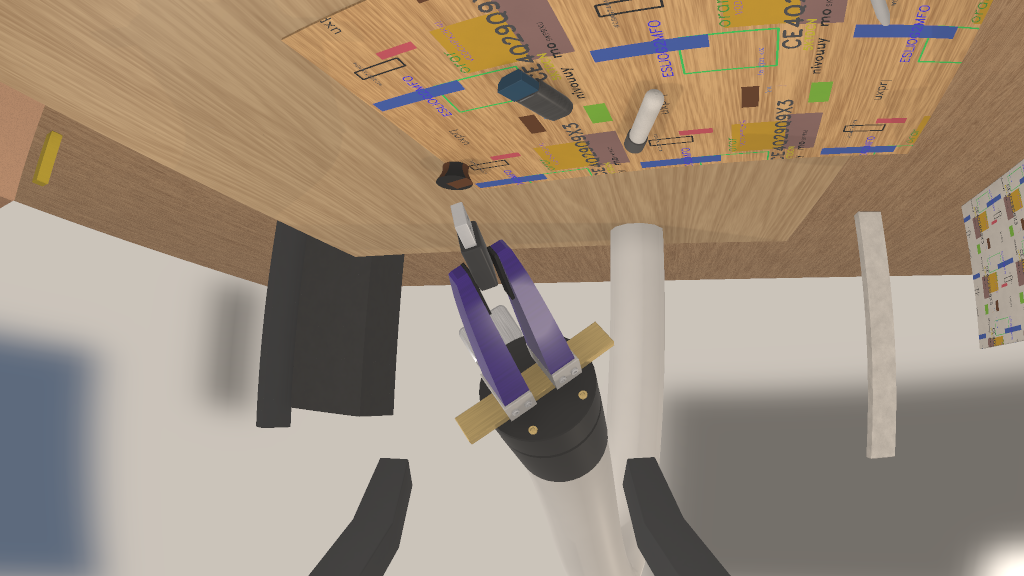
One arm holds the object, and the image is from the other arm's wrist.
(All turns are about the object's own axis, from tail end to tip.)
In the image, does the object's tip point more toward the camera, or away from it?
Toward

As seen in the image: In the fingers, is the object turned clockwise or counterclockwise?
Clockwise
